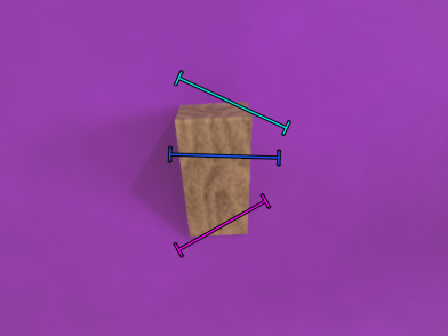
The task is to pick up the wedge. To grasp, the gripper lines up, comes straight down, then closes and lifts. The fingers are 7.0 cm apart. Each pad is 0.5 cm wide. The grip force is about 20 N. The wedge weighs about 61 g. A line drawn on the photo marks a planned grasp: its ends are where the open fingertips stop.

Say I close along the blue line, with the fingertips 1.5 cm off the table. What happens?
It's held firmly, and lifts cleanly.
